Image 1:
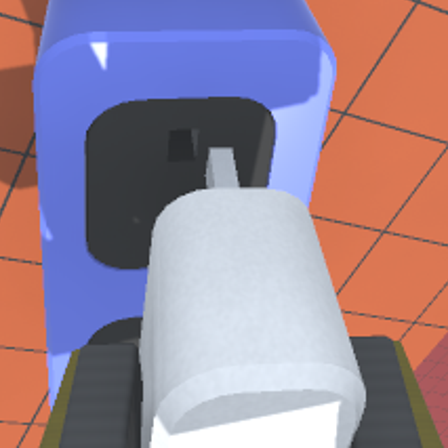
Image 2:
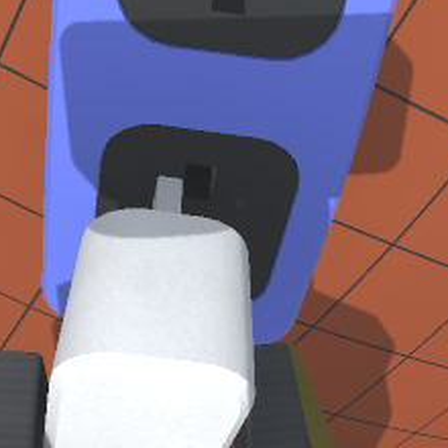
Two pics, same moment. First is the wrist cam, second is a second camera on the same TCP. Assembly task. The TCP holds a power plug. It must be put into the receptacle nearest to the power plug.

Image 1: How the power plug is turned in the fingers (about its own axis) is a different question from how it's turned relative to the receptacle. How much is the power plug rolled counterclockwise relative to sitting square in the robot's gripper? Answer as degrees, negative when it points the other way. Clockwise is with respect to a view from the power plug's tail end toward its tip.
-9

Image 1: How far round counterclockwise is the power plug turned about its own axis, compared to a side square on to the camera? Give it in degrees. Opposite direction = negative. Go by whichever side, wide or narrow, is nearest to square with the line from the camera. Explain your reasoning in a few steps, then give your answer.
Across its tip, its midline runs from (200, 206) to (221, 206)
Square to the camera, that would run from (200, 208) to (221, 204)
So it's rolled about 12° clockwise
So: -12

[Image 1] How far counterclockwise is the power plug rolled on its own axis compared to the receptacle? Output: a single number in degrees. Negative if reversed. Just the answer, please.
-3

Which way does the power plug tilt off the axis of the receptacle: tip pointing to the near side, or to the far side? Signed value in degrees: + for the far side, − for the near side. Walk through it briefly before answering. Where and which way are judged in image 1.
If it were straight, the power plug would be seen about 50° from end-on
It's seen about 47° from end-on
Its tail end leans 50 - 47 = 3° to the near side, so its tip points to the far side
So: 3

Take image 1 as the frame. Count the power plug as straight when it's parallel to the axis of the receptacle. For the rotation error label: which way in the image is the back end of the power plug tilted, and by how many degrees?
Left, 2°

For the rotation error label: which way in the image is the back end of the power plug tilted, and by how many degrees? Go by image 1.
Left, 2°
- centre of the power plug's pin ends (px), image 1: (210, 206)
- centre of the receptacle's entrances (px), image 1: (179, 189)
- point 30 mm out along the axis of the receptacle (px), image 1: (198, 355)
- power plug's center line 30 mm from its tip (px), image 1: (231, 376)
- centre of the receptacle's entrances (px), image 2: (189, 228)
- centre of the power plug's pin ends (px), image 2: (157, 234)
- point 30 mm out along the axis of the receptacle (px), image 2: (175, 356)
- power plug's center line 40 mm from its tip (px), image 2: (137, 430)
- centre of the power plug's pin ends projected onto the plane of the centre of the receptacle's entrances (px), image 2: (159, 221)
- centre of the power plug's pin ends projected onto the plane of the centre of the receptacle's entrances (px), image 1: (208, 190)
